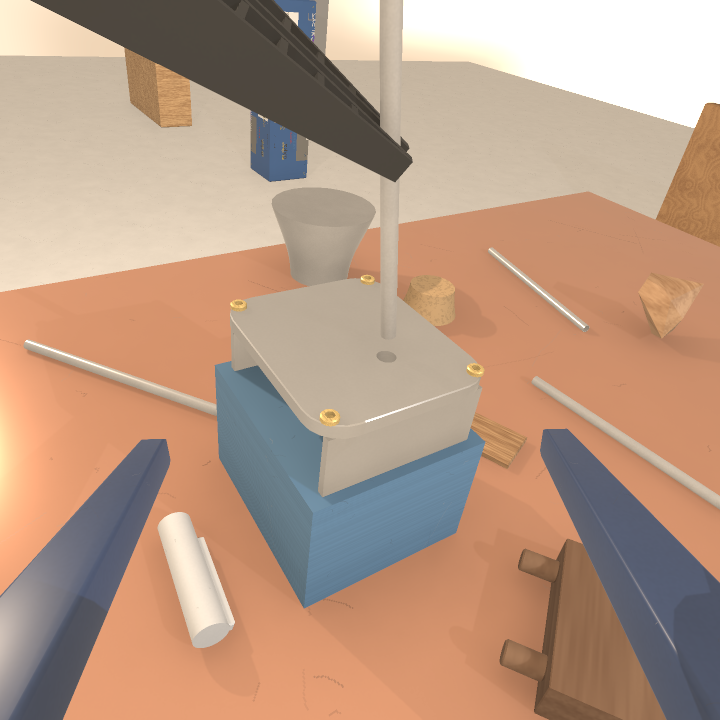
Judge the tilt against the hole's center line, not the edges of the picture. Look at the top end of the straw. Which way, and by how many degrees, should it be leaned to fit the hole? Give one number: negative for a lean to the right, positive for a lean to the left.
-7°
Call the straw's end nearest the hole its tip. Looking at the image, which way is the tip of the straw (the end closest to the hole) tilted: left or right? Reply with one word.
right
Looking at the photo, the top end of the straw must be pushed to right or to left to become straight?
right
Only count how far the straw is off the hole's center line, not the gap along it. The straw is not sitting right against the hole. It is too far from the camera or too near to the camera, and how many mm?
Too far from the camera, by 4.3 mm.
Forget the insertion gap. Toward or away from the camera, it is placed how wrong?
Too far away from the camera
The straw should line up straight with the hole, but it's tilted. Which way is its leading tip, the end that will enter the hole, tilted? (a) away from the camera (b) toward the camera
a
